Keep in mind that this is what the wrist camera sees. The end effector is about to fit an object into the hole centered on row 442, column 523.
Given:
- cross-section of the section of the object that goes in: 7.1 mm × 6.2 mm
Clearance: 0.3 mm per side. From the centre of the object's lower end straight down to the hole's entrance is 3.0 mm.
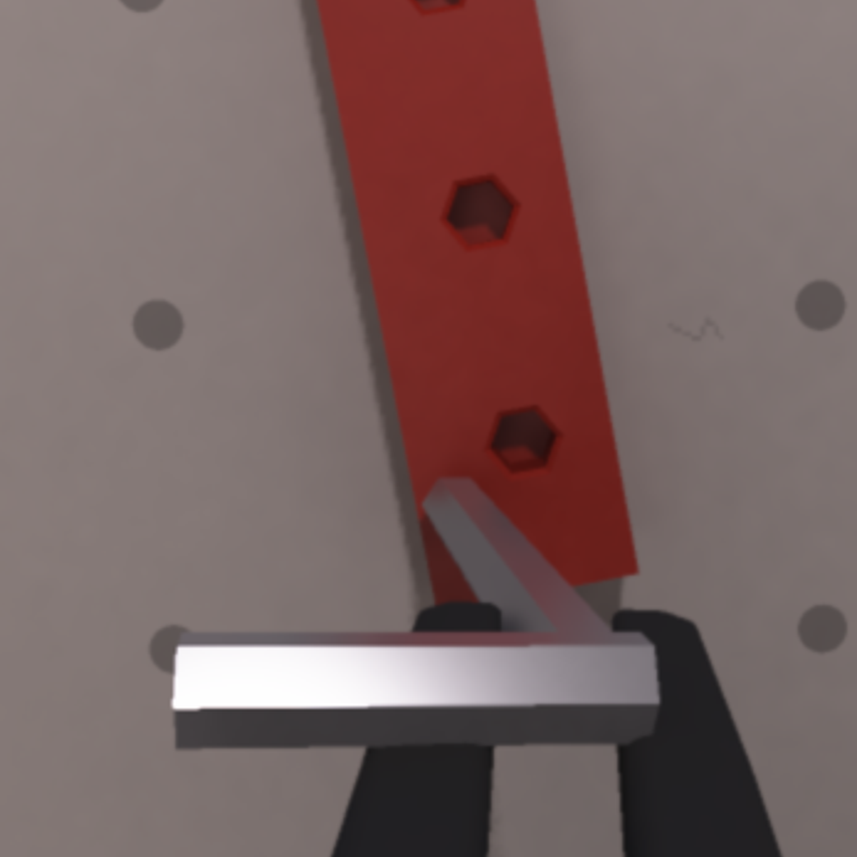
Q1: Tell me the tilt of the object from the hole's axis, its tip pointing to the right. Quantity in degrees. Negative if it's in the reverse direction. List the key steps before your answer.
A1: Tip at [452, 504]
50 mm back along its center line: [528, 605]
If it were straight, that would be at [448, 625]
The difference has a component of 80.1 px to the right
At about 12.76 px/mm, that's 80.1 / 12.76 = 6.3 mm
Its back end leans asin(6.3 / 50) = 7° that way, so its tip points to the left
=> -7

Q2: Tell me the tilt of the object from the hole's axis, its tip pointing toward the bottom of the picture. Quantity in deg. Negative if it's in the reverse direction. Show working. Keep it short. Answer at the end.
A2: Tip at [452, 504]
50 mm back along its center line: [528, 605]
If it were straight, that would be at [448, 625]
The difference has a component of 18.4 px toward the top of the picture
At about 12.5 px/mm, that's 18.4 / 12.5 = 1.5 mm
Its back end leans asin(1.5 / 50) = 2° that way, so its tip points toward the bottom of the picture
=> +2

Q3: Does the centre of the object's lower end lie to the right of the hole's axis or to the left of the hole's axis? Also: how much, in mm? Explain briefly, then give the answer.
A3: Tip at [452, 504], hole at [523, 442]
Gap along the axis ≈ 3.0 mm
Pushed straight in, it lands at [453, 499]
Its miss has a component of 70.4 px to the left
Scale that way ≈ 8.72 px/mm
Offset = 70.4 / 8.72 = 8.1 mm
=> Left, 8.1 mm

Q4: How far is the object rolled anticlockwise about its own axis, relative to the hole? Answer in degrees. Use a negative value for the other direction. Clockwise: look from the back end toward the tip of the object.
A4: -13

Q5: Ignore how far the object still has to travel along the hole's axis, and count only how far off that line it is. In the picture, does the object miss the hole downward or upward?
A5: It misses downward in the picture.

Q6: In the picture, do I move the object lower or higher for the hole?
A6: Move it higher in the picture.
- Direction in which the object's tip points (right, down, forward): [-0.14, -0.06, 0.99]
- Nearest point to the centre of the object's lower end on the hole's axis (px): [524, 446]
